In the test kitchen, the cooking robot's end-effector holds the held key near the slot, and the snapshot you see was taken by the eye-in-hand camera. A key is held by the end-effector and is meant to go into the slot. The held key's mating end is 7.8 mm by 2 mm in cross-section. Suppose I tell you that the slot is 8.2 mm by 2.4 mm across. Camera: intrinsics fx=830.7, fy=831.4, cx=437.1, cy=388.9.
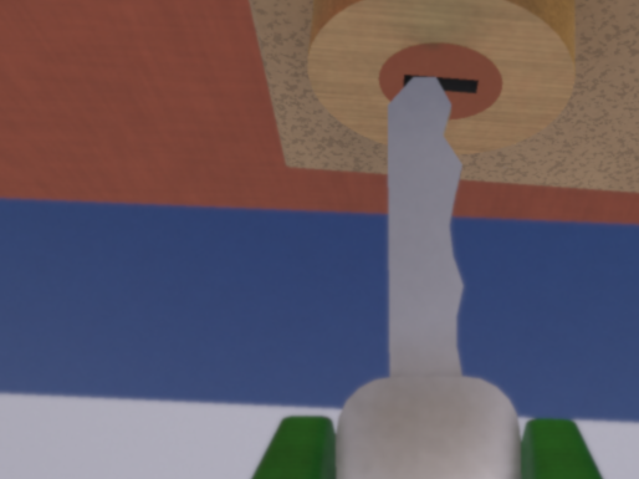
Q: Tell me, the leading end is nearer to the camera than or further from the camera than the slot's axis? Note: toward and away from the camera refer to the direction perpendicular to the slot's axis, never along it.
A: nearer
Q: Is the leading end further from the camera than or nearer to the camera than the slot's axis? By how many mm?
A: nearer, 4.1 mm
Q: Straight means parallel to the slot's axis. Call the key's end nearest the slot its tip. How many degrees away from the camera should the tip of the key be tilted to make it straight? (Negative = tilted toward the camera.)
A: 12.0°
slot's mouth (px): (440, 83)
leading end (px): (424, 81)
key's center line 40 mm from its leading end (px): (428, 461)
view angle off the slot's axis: 54.5°
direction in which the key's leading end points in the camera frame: [-0.01, -1.00, 0.06]
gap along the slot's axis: 2.7 mm
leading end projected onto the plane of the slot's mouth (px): (426, 58)
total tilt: 12.6°
